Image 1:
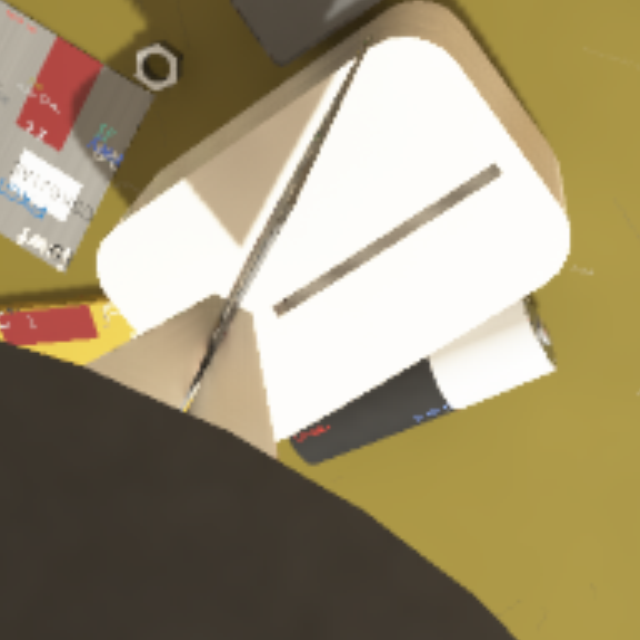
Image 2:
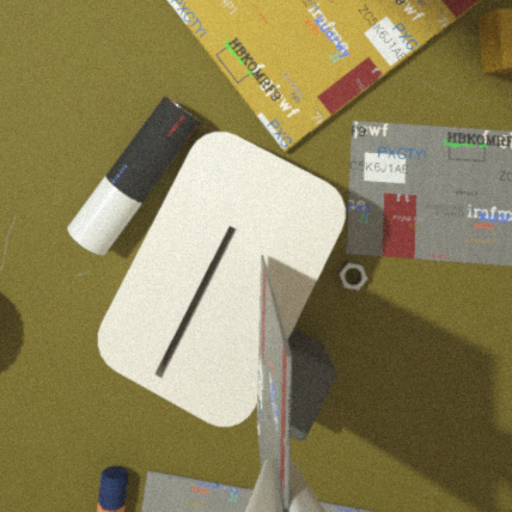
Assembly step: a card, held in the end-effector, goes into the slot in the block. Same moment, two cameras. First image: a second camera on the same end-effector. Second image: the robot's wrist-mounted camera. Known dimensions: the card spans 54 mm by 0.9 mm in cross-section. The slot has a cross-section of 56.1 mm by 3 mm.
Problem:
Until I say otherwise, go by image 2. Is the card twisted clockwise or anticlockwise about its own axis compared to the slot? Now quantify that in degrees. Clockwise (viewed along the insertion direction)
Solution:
25.4° anticlockwise

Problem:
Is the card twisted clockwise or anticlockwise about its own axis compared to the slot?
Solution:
Anticlockwise

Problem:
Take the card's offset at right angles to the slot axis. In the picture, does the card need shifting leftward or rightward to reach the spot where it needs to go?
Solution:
It needs shifting leftward.

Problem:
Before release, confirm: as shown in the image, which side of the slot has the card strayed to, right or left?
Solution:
Right

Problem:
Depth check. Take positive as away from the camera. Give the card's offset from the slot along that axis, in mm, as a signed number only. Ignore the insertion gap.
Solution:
+10.2
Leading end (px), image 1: [304, 155]
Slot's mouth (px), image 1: [383, 243]
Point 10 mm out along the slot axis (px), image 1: [378, 264]
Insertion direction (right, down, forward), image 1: [0.04, -0.25, 0.97]
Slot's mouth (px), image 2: [196, 301]
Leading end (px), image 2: [260, 337]
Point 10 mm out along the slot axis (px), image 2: [194, 310]
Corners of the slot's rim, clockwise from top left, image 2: [229, 225], [237, 229], [162, 378], [154, 374]
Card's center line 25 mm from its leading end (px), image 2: [264, 369]
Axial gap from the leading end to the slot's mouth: 3.6 mm
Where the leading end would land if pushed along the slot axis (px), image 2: [259, 333]
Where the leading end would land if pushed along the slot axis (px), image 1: [307, 149]
